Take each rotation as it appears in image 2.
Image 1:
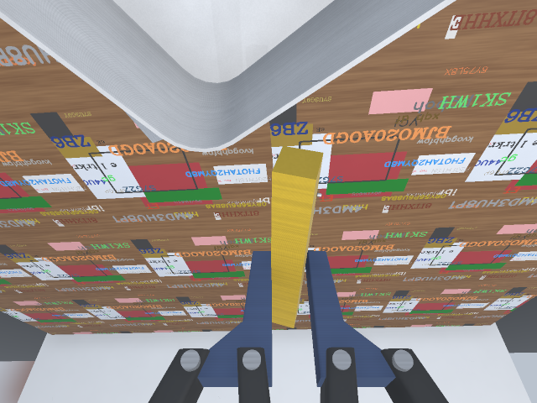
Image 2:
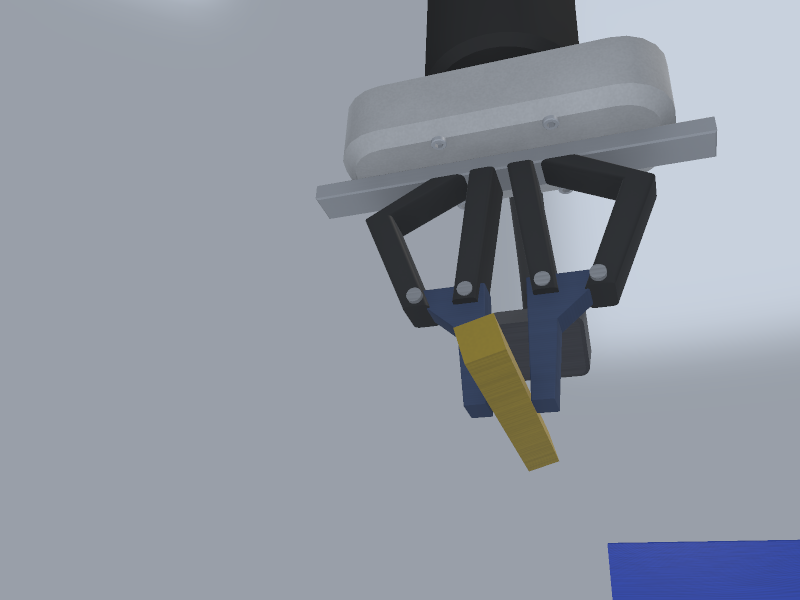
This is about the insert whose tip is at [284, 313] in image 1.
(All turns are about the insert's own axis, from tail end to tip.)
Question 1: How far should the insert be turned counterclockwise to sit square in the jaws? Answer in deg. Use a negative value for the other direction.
-16
